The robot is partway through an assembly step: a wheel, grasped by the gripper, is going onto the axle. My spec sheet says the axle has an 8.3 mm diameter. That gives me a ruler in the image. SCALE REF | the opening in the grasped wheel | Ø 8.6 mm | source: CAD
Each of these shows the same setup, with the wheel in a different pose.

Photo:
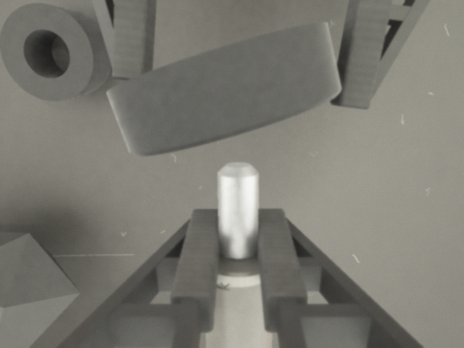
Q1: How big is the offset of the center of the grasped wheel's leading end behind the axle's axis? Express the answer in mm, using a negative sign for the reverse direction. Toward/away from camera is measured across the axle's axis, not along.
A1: 10

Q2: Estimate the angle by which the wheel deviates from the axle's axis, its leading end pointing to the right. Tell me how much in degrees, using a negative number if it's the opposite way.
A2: 16

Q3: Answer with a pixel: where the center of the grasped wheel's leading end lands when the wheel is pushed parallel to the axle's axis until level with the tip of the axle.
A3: (234, 155)

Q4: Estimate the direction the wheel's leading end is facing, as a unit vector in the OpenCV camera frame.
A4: [0.29, 0.93, 0.24]

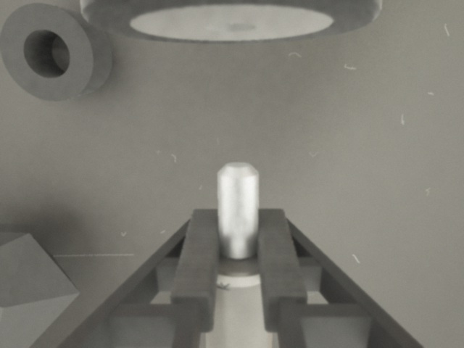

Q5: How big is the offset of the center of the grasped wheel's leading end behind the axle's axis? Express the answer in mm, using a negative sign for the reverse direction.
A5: -4

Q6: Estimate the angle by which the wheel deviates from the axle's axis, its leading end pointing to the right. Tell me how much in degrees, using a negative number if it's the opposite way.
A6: 0

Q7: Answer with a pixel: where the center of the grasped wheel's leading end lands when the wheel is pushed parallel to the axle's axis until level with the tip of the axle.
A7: (232, 169)

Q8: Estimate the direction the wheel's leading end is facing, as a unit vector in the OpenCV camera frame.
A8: [0.01, 0.97, 0.25]

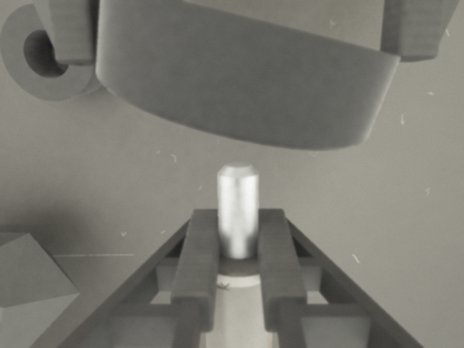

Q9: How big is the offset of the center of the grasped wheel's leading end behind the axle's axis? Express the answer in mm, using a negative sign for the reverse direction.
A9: -4

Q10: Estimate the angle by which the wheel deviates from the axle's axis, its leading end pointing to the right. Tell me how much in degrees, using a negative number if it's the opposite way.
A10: -14

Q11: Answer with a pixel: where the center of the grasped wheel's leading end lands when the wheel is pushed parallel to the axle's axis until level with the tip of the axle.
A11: (236, 169)

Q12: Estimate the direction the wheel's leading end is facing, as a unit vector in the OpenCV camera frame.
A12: [-0.22, 0.89, 0.40]

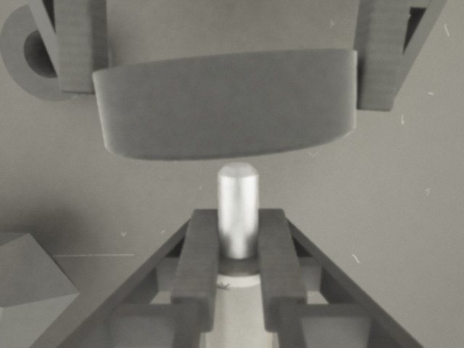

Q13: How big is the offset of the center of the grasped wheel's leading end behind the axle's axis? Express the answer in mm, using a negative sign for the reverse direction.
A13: 1

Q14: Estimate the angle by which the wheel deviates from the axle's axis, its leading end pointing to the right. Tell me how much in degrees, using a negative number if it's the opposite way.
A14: 4

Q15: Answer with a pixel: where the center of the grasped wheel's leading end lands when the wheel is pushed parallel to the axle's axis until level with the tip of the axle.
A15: (230, 164)

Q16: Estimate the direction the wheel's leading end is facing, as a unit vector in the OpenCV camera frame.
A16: [0.08, 0.97, 0.25]

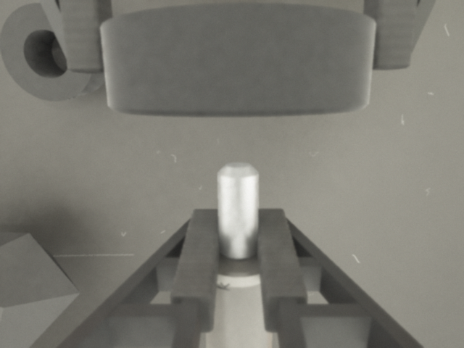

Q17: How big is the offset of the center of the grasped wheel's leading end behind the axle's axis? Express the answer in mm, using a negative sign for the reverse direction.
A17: 0

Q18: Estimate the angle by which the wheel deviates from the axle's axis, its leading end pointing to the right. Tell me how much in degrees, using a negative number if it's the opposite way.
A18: 0

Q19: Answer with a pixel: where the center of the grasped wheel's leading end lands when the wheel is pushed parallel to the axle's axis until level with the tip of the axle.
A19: (237, 164)

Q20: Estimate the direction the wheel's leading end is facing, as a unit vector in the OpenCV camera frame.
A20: [0.01, 0.97, 0.25]

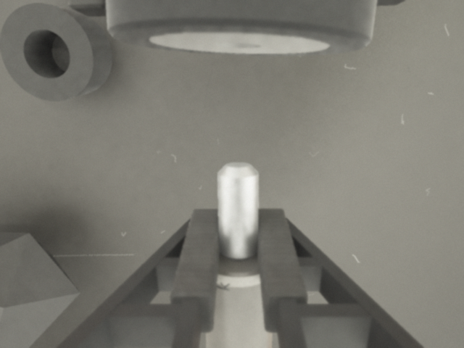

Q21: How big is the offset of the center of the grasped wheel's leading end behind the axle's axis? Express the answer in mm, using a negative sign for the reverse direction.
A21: 2

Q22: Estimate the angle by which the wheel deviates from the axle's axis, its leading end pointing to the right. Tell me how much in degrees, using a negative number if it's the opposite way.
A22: -3

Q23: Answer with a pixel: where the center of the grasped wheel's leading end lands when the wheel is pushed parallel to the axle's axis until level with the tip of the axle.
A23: (239, 162)

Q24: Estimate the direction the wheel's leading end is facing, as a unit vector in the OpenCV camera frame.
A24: [-0.04, 0.97, 0.26]

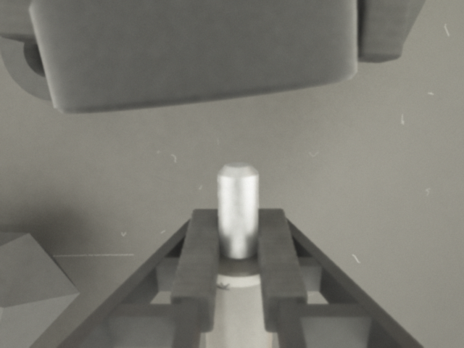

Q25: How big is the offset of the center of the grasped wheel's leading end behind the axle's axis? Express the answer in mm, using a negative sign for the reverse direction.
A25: -8

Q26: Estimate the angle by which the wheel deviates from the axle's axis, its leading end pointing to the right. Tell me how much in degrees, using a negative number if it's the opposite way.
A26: 6

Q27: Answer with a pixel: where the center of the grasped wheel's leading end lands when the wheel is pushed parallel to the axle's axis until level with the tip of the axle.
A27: (210, 174)

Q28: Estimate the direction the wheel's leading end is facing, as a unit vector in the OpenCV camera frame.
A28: [0.11, 0.95, 0.28]

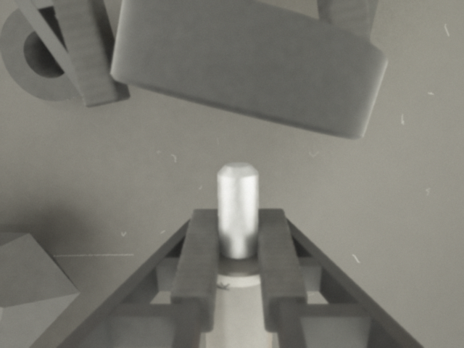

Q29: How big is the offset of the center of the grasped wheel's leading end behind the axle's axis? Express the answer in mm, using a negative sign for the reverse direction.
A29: 0

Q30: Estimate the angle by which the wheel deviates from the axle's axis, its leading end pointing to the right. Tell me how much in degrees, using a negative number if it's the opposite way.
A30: -14

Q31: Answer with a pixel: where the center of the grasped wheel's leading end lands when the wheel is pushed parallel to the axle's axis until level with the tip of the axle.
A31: (237, 164)

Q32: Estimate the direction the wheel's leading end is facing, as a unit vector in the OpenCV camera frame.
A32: [-0.24, 0.95, 0.21]
